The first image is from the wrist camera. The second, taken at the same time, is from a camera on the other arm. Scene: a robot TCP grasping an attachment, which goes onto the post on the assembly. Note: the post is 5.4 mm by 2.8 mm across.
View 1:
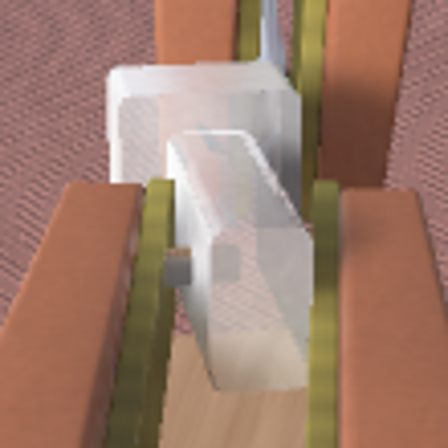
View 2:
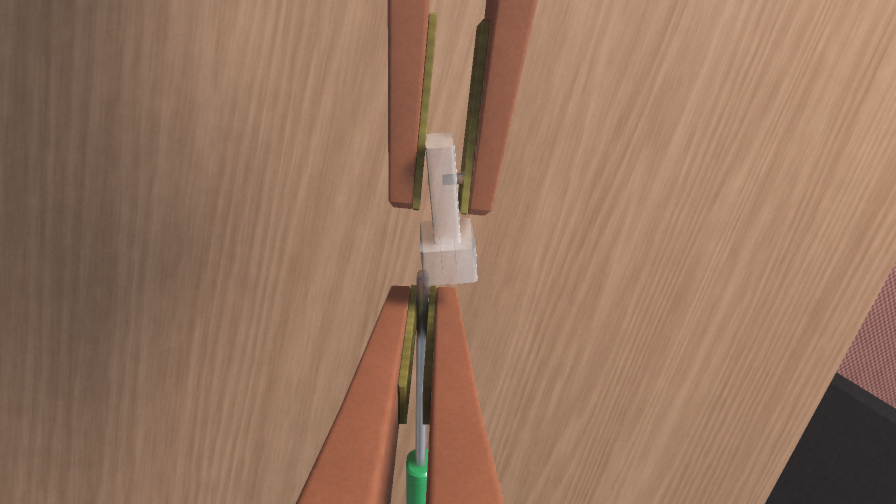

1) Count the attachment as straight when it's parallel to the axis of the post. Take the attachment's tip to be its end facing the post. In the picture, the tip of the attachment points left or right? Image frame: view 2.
right

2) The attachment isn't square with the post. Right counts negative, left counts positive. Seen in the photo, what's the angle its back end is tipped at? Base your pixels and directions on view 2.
6°

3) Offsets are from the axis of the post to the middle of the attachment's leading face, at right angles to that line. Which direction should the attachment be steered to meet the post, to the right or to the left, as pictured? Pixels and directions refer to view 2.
It should be steered to the left.

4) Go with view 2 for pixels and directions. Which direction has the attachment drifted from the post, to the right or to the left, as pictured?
It has drifted to the right.

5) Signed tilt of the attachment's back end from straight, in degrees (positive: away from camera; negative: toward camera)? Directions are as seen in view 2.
-8°

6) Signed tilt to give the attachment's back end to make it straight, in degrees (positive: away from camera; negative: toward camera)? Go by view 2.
+8°

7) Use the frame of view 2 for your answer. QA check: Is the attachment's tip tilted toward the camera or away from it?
The tip is tilted 8° away from the camera.

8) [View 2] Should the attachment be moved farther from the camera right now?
Yes

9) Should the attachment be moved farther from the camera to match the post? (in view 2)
Yes

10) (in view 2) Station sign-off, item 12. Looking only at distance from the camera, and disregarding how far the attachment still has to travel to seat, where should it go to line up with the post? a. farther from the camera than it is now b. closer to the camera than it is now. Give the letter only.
a
